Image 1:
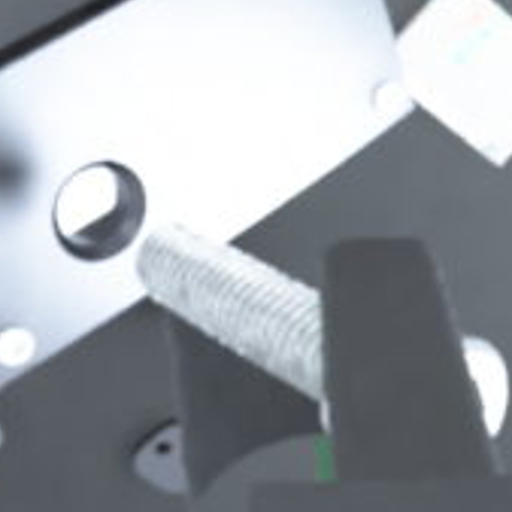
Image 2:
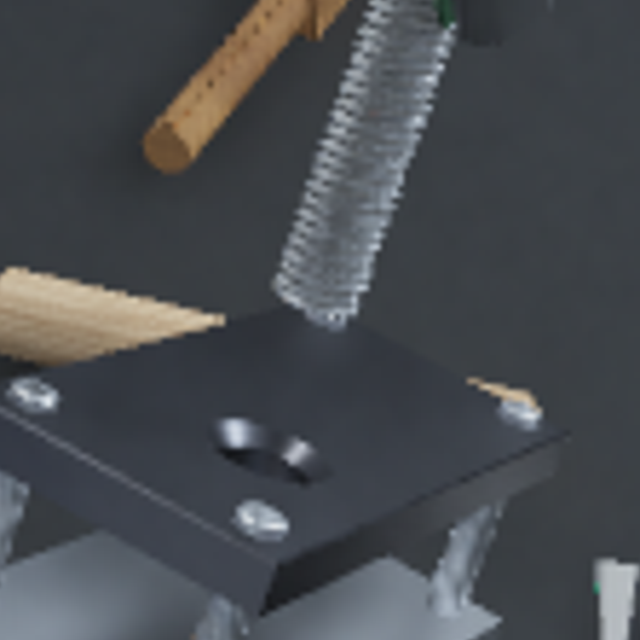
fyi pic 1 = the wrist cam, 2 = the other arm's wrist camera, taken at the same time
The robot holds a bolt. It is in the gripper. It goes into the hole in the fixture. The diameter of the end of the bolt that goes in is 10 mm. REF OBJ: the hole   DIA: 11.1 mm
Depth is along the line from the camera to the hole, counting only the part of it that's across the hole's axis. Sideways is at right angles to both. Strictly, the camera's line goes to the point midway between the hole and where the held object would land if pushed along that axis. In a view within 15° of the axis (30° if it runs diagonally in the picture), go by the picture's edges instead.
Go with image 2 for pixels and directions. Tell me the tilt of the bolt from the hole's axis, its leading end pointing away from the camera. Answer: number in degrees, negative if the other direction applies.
0
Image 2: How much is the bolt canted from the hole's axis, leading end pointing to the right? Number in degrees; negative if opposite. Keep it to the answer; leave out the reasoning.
0
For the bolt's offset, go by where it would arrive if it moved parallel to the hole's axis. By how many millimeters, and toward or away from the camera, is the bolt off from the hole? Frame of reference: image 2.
0.8 mm toward the camera.
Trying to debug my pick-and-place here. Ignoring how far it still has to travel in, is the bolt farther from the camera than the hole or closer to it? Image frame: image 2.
Closer
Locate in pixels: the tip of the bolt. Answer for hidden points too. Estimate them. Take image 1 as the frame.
x=166, y=257
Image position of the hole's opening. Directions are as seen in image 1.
x=101, y=211
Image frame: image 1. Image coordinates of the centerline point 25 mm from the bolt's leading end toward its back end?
x=290, y=330
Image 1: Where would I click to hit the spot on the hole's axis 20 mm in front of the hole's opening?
x=179, y=259
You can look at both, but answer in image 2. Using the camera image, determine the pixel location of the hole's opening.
x=267, y=451
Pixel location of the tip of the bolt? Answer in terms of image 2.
x=313, y=300
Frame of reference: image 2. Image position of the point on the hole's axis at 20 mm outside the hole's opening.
x=325, y=288
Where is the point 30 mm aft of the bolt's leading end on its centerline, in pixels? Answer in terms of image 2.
x=403, y=42
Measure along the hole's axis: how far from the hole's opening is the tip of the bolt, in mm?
18.6 mm
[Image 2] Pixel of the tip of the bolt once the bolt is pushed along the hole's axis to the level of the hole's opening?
x=260, y=451
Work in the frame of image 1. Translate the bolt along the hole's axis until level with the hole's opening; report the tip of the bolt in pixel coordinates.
x=94, y=213
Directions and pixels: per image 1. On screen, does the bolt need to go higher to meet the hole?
Yes
